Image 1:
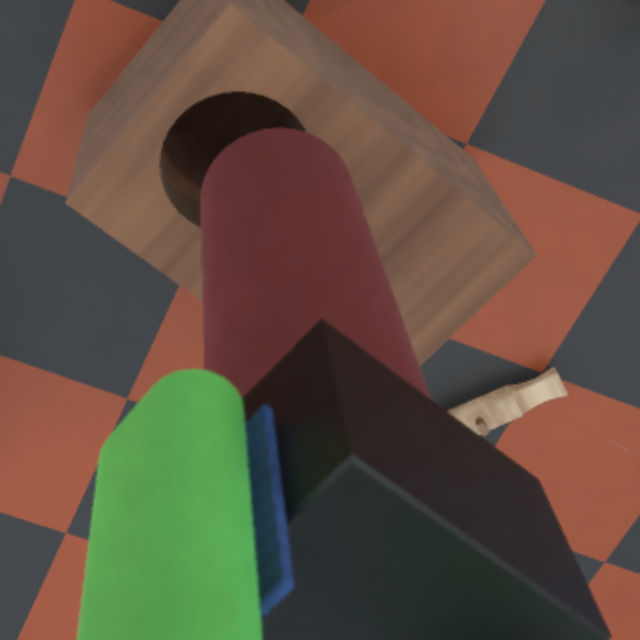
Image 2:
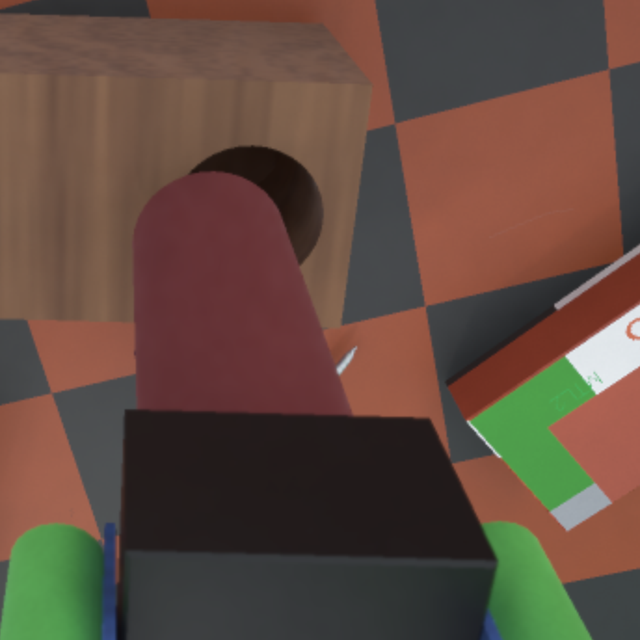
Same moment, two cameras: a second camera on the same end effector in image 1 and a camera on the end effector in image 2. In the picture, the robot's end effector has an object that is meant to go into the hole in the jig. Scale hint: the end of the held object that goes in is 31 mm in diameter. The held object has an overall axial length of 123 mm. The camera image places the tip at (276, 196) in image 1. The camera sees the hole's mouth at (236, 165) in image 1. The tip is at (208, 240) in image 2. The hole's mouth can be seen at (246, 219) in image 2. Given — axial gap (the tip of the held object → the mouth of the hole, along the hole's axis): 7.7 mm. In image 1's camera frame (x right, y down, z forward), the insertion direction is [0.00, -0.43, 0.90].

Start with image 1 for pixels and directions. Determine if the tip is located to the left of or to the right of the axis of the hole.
right
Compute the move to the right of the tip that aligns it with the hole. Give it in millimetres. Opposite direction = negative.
-7.1
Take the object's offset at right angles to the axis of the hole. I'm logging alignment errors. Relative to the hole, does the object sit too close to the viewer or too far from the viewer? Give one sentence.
It sits too far from the viewer.
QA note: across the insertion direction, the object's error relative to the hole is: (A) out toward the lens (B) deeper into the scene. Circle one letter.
B
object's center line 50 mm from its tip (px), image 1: (298, 315)
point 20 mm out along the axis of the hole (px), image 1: (240, 203)
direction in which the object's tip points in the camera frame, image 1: [0.00, -0.43, 0.90]
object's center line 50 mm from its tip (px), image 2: (230, 357)
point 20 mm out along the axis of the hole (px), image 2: (257, 256)
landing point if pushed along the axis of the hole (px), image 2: (205, 226)
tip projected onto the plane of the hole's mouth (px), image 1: (273, 182)
